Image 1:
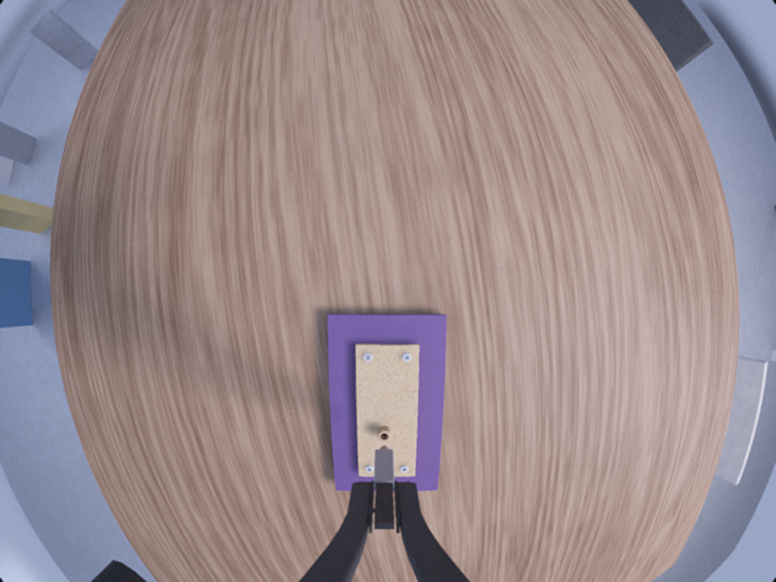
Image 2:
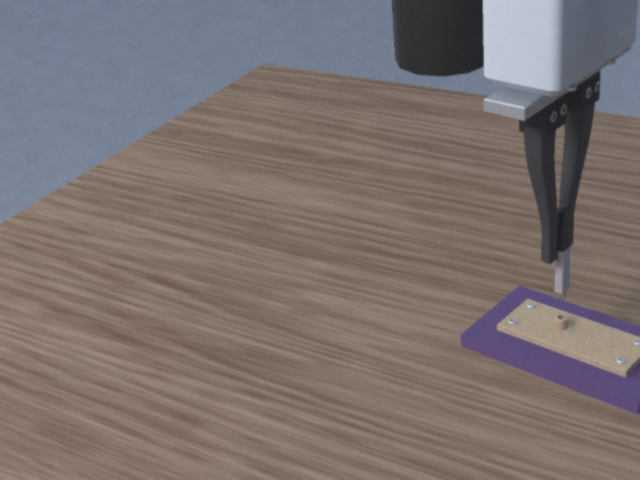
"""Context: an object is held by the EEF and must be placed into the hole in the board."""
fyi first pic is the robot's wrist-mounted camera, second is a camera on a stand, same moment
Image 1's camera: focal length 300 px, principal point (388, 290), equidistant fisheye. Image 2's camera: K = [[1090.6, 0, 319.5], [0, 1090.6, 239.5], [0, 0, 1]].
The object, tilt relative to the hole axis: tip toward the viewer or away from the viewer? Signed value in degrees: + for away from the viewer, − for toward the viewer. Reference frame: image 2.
0
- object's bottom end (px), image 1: (384, 448)
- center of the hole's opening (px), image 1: (384, 436)
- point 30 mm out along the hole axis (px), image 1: (384, 472)
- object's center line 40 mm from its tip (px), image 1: (384, 509)
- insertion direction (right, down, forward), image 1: [-0.01, 0.01, 1.00]
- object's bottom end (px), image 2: (562, 297)
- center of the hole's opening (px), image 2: (561, 317)
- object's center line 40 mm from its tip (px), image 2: (563, 225)
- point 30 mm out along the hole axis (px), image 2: (562, 264)
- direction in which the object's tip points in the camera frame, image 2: [0.09, 0.87, 0.49]
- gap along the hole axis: 11 mm
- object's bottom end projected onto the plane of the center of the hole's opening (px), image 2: (561, 317)
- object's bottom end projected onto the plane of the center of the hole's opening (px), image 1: (384, 436)
